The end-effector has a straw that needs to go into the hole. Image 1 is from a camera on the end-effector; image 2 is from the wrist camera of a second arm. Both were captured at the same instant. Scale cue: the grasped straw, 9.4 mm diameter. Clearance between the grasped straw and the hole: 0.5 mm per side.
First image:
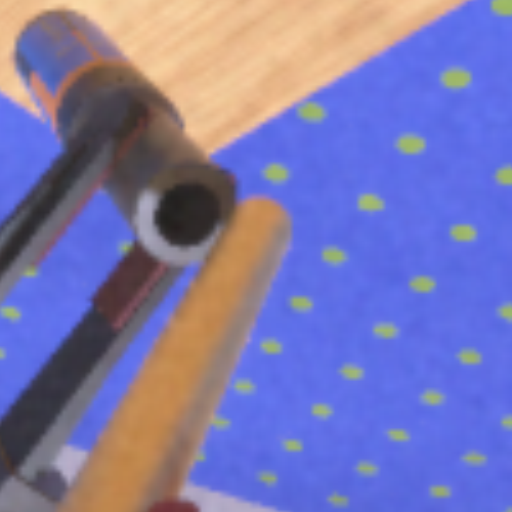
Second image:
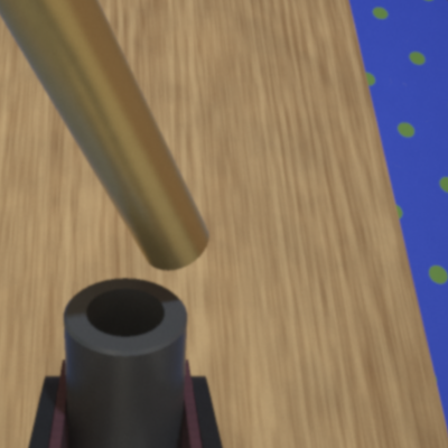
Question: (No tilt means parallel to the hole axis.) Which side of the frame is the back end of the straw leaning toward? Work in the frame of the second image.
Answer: Left
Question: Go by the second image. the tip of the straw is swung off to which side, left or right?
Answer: right
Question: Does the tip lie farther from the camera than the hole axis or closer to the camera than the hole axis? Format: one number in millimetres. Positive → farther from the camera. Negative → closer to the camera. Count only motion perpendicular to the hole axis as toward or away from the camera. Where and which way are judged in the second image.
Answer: 6.1
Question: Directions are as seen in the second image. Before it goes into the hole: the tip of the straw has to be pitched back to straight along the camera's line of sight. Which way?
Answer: Toward the lens
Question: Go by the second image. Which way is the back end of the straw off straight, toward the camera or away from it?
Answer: Toward the camera, by 18°.
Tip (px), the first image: [260, 228]
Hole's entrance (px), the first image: [187, 214]
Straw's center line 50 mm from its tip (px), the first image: [189, 367]
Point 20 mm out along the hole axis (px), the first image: [228, 266]
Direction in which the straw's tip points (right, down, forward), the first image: [0.28, -0.21, 0.94]
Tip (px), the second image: [175, 242]
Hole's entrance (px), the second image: [125, 311]
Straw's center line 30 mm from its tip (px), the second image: [83, 69]
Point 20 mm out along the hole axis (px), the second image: [125, 173]
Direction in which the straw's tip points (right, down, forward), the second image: [0.38, 0.70, 0.60]
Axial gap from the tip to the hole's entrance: 7.1 mm
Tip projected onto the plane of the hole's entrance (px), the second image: [174, 286]
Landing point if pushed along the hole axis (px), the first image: [245, 211]
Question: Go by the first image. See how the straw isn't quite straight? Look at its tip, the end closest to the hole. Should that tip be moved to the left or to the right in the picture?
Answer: Left
